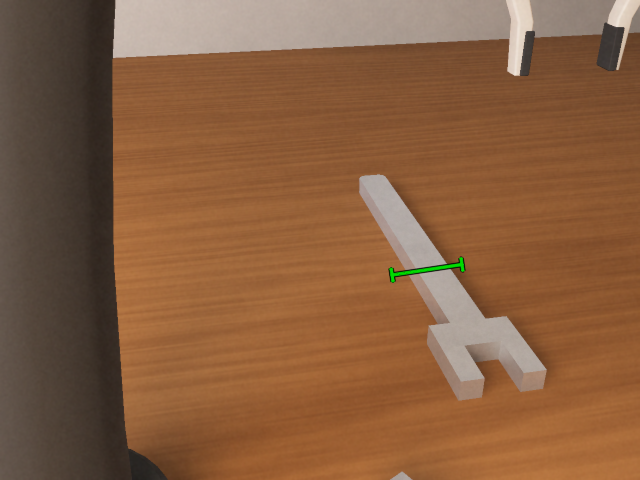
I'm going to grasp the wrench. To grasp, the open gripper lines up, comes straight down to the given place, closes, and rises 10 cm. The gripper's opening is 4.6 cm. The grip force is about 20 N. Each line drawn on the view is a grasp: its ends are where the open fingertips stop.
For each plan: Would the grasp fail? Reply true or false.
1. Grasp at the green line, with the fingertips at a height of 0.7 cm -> false
